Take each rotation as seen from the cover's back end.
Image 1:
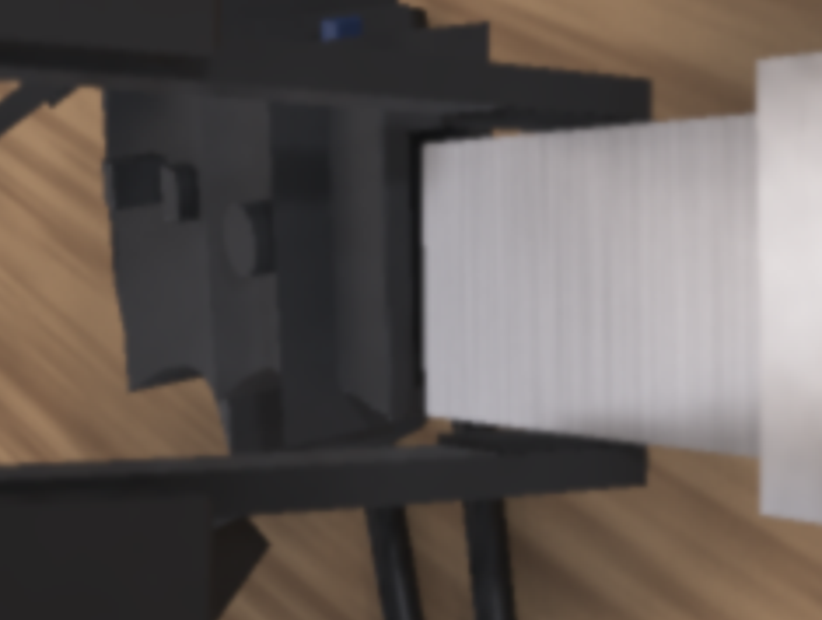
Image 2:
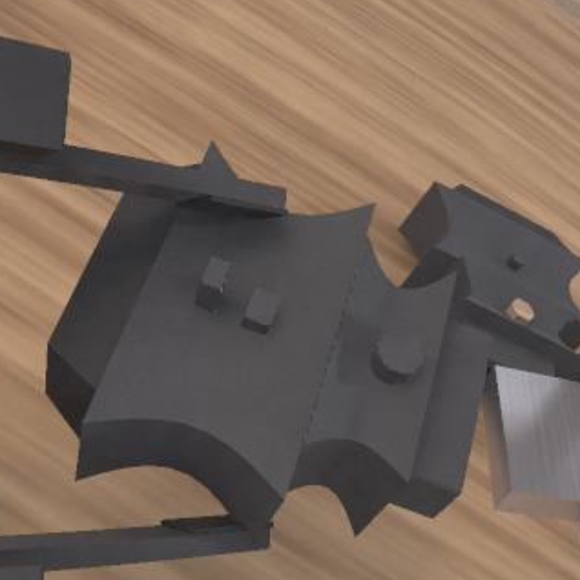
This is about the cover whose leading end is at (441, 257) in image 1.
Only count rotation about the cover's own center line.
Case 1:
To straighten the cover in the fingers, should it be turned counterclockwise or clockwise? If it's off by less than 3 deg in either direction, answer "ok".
Clockwise
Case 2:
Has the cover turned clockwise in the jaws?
No
